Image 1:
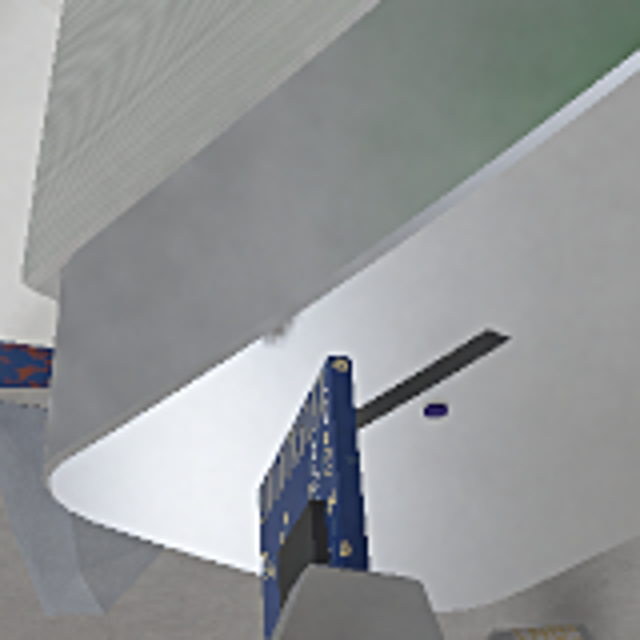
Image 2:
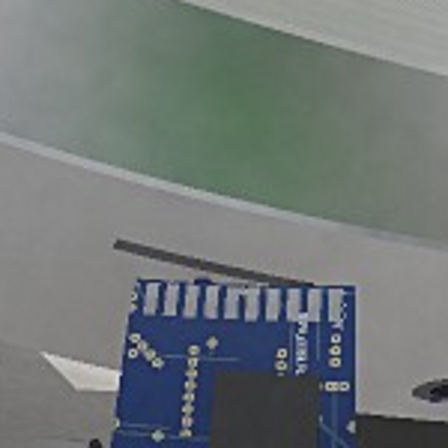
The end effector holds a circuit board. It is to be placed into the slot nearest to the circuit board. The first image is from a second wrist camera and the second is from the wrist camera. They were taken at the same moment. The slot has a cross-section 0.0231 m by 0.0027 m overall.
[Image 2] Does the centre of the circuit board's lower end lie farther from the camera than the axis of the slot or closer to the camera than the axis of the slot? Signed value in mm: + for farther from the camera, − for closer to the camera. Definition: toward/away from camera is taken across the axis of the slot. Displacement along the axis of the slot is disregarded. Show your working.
Image 2: leading end at (244, 286), slot at (214, 267)
Image 1: leading end at (300, 427), slot at (399, 395)
Let g be the gap along the axis, d the offset away from image 2's camera, and s the offset to the right in image 2
s ≈ 3.3 mm
In image 2 it looks 1.6 mm out along the axis: 0.9 g + 0.43 d - 0.01 s = 1.6
In image 1 it looks -7.5 mm across the axis (right is positive): 0.88 d + 0.48 s = -7.5
Solving: g = 6.7 mm, d = -10.3 mm
Answer: -10.3
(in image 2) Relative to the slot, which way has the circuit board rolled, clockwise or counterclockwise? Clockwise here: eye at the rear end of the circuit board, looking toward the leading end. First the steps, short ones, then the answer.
Across its leading end, its midline runs from (136, 280) to (355, 288)
Matched to the slot, that would run from (137, 261) to (346, 307)
So it's rolled about 26° counterclockwise
Answer: Counterclockwise
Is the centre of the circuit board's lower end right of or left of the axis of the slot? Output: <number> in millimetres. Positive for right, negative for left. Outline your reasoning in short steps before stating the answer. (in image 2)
Leading end at (244, 286), slot at (214, 267)
Gap along the axis ≈ 6.8 mm
Pushed straight in, it lands at (248, 228)
Its miss has a component of 30.8 px right
Scale that way ≈ 9.36 px/mm
Offset = 30.8 / 9.36 = 3.3 mm
Answer: 3.3
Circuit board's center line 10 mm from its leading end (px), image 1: (308, 544)
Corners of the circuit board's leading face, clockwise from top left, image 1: (328, 353), (350, 355), (277, 488), (258, 487)
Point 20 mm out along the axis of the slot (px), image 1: (424, 612)
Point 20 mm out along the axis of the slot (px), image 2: (200, 434)
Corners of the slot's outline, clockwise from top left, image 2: (117, 238), (314, 283), (305, 292), (111, 247)
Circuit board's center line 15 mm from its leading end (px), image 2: (233, 426)
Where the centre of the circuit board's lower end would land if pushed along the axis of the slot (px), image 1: (296, 353)
